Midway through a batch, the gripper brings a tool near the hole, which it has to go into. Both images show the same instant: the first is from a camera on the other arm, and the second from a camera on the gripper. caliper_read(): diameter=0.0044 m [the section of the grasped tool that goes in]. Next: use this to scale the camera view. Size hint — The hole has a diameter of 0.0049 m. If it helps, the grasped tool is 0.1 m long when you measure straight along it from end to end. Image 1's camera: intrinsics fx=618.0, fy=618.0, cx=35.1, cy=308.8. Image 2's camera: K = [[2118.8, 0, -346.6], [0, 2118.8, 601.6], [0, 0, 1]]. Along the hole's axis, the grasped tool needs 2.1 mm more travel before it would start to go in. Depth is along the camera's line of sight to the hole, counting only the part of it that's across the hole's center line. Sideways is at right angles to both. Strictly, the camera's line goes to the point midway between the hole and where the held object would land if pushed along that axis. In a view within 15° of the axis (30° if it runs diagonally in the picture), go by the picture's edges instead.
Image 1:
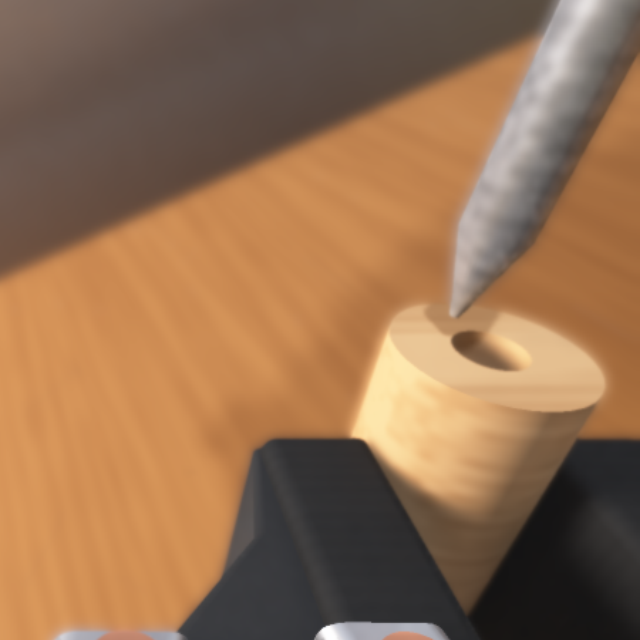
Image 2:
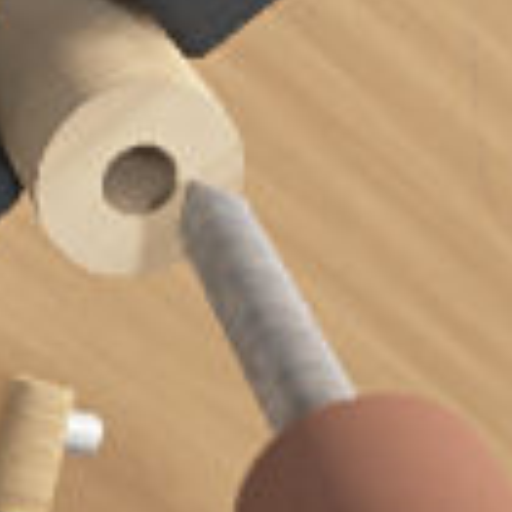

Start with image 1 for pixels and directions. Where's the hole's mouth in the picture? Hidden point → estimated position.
(490, 350)

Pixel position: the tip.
(454, 315)

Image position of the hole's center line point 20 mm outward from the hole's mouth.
(630, 48)

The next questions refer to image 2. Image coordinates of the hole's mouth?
(140, 180)

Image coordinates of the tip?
(193, 183)

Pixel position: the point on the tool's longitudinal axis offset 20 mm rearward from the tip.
(266, 323)

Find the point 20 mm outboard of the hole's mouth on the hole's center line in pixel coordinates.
(224, 317)

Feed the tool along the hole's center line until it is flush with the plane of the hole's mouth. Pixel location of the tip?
(184, 171)

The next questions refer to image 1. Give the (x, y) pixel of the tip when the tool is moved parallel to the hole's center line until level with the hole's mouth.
(444, 339)

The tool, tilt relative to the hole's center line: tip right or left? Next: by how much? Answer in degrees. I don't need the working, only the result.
3.2° left

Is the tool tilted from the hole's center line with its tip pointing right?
no

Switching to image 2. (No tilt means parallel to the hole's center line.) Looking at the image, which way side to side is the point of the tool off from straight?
Right
